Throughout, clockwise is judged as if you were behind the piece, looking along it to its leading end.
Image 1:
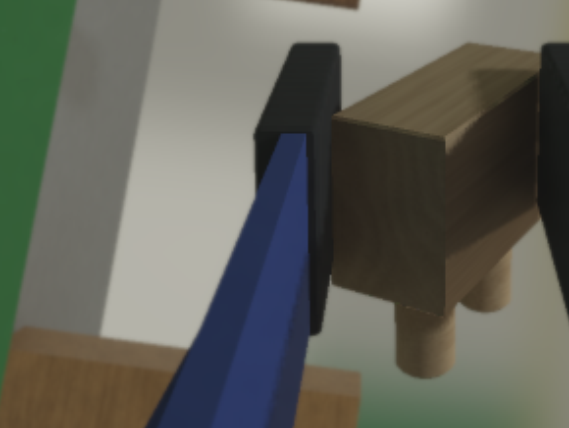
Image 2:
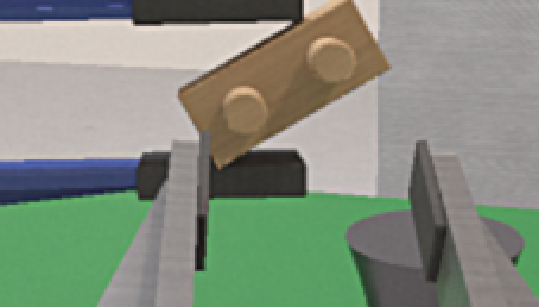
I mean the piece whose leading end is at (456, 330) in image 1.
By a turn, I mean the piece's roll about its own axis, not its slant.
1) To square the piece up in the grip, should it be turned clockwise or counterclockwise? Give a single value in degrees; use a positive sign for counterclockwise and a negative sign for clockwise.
29
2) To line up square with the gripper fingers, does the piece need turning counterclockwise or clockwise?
counterclockwise
